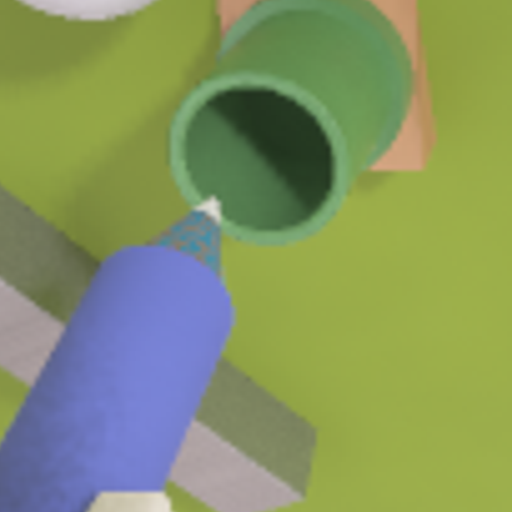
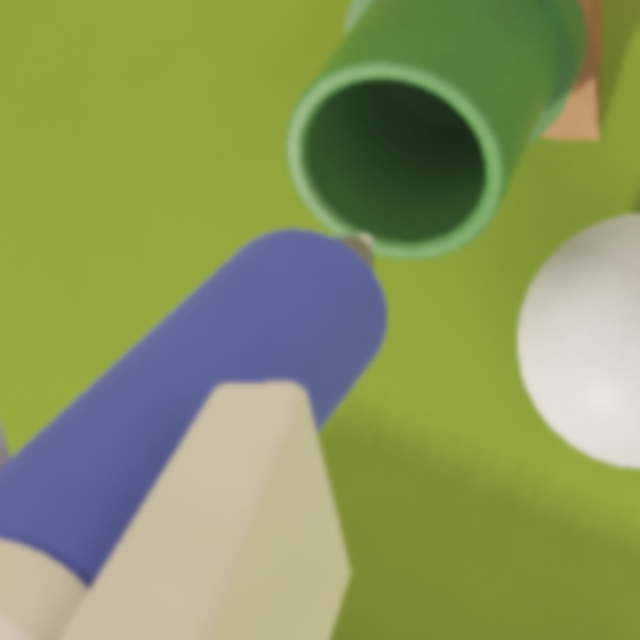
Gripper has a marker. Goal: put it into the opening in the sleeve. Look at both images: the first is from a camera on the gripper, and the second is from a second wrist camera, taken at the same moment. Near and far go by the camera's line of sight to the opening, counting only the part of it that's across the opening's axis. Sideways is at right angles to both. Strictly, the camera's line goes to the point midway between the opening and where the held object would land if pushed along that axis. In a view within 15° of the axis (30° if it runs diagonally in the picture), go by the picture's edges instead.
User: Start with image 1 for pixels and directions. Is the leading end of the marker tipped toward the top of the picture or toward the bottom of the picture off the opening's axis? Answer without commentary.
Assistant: up
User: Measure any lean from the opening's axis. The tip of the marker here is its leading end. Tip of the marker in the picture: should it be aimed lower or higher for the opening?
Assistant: lower
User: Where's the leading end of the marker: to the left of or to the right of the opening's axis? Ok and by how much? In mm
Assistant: 1.2 mm left
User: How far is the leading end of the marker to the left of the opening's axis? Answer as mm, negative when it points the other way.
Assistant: 1.2
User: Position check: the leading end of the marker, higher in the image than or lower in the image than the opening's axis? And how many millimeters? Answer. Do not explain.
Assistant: 0.5 mm higher
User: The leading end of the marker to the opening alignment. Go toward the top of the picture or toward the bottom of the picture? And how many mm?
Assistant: 0.5 mm down
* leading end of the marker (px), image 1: (212,204)
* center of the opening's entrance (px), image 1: (257,162)
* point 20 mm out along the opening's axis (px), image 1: (214,220)
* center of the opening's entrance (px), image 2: (394,164)
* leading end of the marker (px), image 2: (365,241)
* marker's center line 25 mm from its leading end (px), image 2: (286,327)
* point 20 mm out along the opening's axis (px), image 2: (341,255)
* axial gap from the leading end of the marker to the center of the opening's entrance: 16.2 mm
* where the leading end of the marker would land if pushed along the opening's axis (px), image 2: (407,169)
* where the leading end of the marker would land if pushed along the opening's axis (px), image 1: (247,157)
